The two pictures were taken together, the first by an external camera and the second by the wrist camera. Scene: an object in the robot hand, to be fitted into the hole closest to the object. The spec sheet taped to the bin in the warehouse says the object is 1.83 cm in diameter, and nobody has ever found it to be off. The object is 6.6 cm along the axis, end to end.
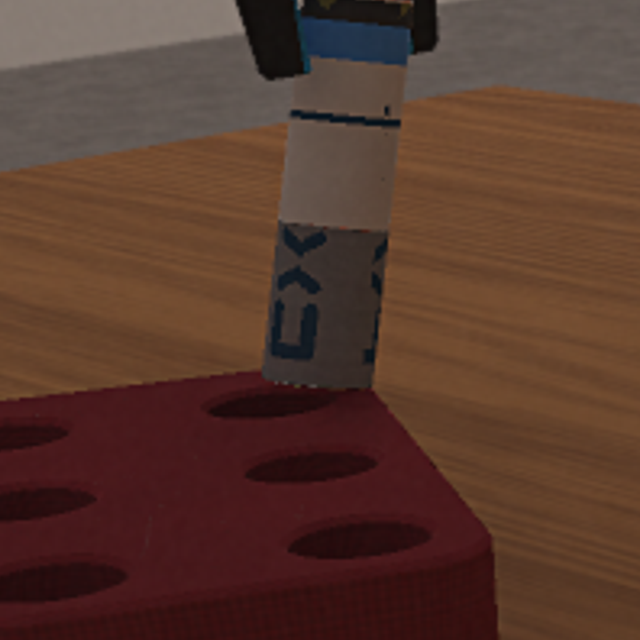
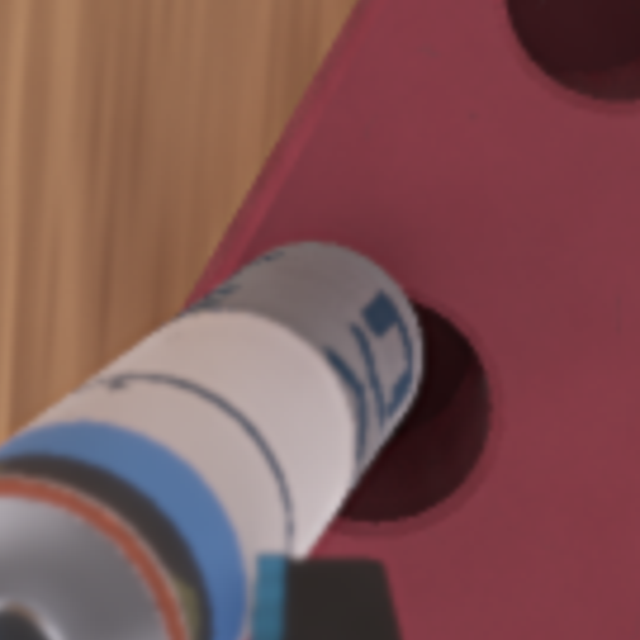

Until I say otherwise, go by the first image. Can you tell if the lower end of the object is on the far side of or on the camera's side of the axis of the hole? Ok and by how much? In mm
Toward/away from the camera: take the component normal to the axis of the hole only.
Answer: camera's side, 2.0 mm
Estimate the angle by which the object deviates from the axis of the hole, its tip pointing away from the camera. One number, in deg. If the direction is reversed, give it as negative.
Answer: -8.0
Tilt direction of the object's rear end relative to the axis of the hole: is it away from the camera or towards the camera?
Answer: away
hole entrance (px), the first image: (269, 401)
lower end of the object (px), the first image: (317, 383)
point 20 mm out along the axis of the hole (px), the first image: (261, 284)
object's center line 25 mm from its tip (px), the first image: (333, 233)
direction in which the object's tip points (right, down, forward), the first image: [-0.10, 0.99, -0.03]
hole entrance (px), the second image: (375, 412)
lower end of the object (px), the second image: (316, 347)
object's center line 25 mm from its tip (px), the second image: (234, 432)
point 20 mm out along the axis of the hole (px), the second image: (379, 486)
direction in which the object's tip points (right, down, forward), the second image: [0.22, -0.09, 0.97]
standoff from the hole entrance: 2.9 mm
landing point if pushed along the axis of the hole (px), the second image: (317, 339)
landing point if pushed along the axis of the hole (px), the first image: (318, 400)
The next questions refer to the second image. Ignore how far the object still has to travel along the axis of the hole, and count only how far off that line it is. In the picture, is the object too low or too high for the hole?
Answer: It's too high in the picture.
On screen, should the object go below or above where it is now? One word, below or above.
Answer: below
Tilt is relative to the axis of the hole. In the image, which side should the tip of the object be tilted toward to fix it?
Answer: Left
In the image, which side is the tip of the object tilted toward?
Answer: Right
